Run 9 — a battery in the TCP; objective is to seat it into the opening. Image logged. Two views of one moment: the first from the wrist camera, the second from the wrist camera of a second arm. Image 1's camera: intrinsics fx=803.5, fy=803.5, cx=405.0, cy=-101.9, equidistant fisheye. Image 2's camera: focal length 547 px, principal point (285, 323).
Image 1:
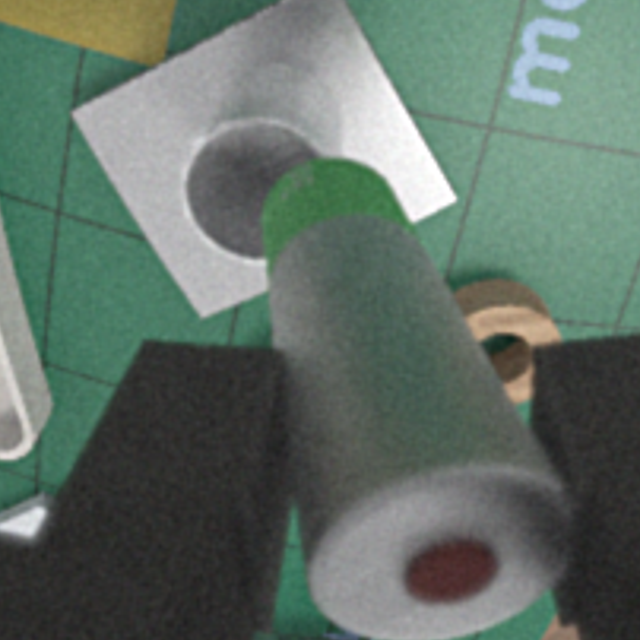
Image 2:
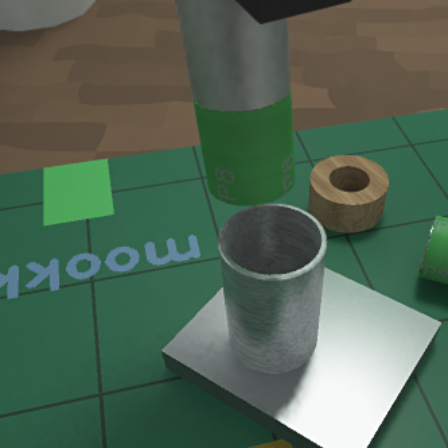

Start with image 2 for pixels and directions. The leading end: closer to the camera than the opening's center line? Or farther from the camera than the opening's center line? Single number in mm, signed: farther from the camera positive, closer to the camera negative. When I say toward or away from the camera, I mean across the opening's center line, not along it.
11
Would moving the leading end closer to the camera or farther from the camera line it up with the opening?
closer
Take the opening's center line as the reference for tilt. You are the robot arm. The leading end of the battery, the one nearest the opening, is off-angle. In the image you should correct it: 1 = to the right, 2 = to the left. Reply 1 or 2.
2
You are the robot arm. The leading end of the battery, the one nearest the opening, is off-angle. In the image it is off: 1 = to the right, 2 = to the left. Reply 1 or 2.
1
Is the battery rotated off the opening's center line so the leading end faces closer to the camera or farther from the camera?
closer
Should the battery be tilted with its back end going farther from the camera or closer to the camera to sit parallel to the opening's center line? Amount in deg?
7.5° closer
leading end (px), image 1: (331, 220)
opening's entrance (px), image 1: (257, 195)
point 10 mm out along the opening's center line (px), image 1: (250, 220)
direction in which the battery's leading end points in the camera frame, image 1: [-0.20, -0.02, 0.98]
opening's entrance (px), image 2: (272, 238)
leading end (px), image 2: (251, 182)
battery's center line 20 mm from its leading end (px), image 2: (242, 99)
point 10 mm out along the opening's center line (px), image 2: (272, 205)
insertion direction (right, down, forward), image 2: [-0.01, 0.61, 0.79]
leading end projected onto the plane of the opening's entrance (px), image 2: (252, 207)
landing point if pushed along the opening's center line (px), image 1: (333, 200)
